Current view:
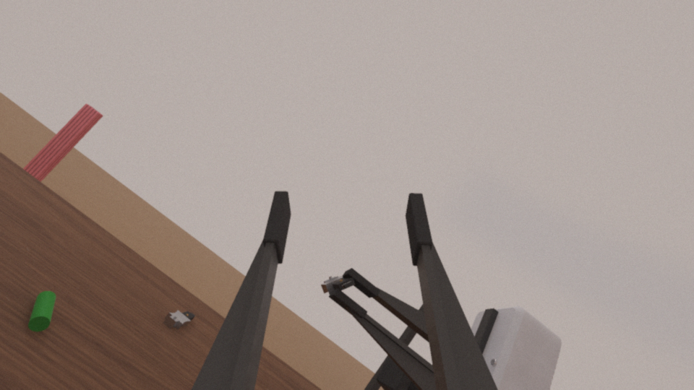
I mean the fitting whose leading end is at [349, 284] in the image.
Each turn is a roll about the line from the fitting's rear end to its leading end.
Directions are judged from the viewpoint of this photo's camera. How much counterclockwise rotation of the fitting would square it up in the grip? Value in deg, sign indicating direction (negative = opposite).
31

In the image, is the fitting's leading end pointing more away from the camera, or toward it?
toward

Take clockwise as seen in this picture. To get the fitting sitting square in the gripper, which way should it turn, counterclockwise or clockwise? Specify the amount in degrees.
31 degrees counterclockwise
